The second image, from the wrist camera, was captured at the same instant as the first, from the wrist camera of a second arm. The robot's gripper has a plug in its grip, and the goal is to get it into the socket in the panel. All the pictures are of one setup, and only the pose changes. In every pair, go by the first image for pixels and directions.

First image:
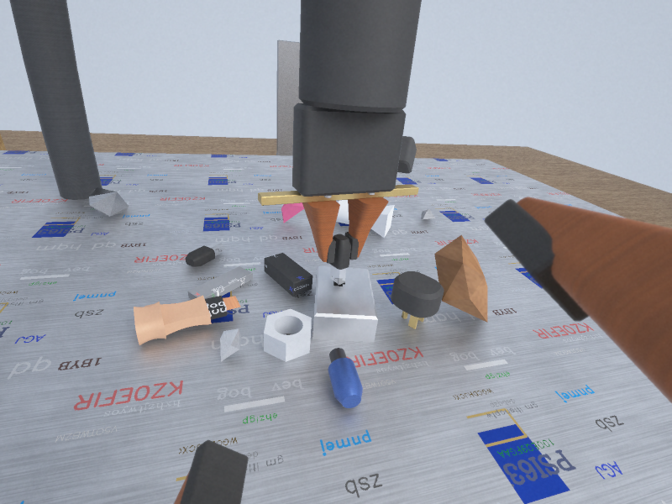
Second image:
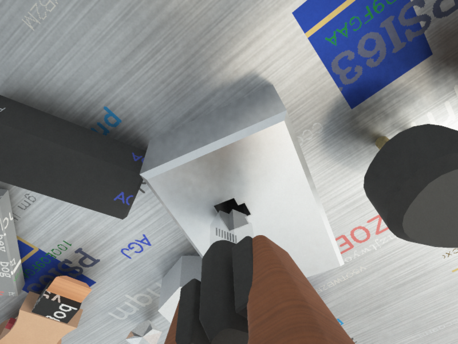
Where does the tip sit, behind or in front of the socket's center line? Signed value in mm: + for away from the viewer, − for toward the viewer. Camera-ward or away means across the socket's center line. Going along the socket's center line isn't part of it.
-1.5

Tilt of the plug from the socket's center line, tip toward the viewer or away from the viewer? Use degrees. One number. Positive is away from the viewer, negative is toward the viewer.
-2

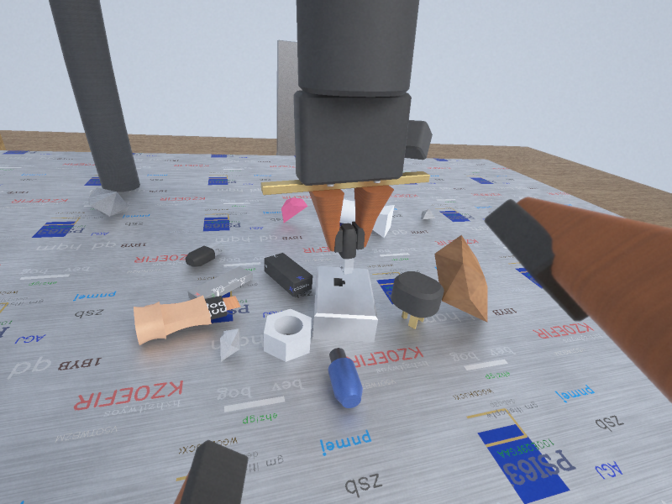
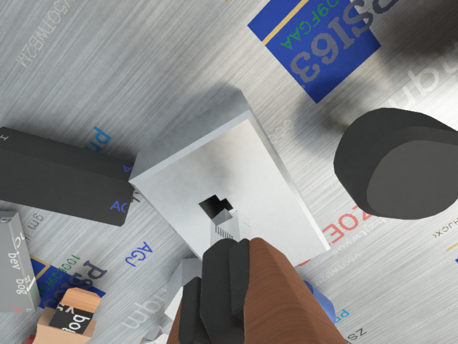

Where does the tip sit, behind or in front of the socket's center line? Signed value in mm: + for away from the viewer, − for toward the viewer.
1.0

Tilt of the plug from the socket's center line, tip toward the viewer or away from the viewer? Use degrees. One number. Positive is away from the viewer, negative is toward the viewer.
0

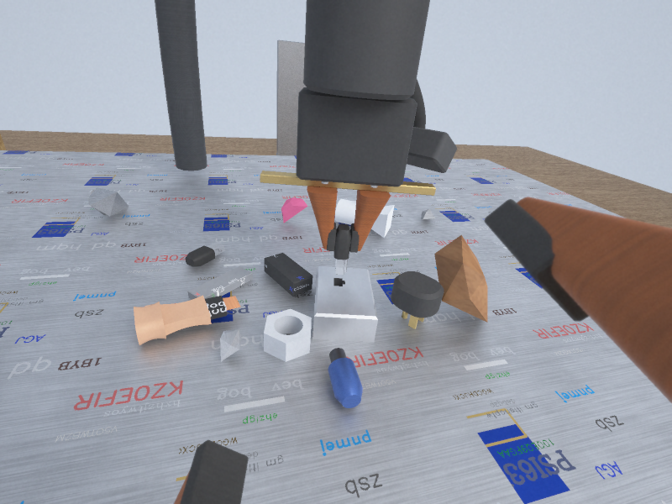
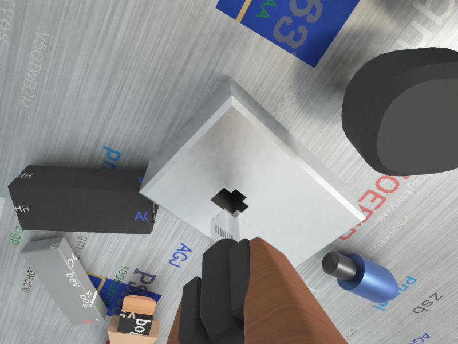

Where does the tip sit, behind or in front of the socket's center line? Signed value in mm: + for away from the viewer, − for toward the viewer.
0.0

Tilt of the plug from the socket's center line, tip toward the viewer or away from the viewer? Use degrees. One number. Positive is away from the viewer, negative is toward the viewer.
0
